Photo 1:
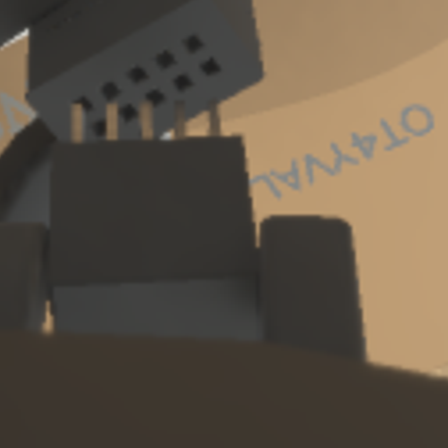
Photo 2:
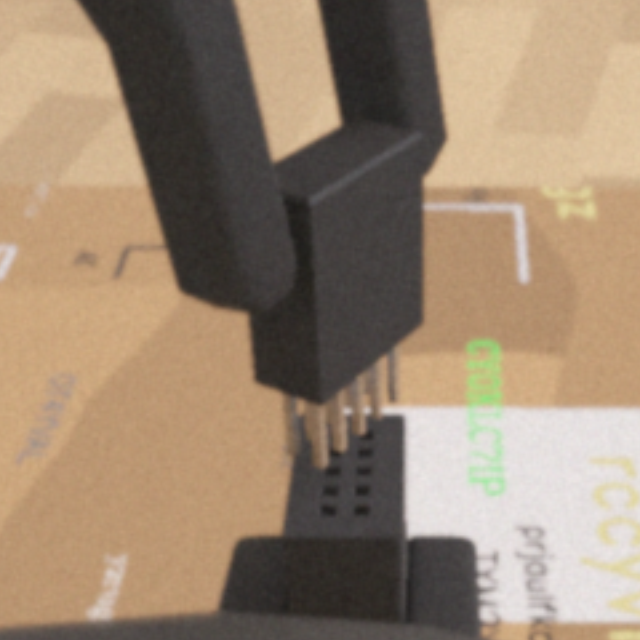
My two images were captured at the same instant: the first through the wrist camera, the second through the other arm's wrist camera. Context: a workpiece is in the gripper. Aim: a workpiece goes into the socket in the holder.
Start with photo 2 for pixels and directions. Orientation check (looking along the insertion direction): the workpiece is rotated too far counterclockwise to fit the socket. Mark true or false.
False
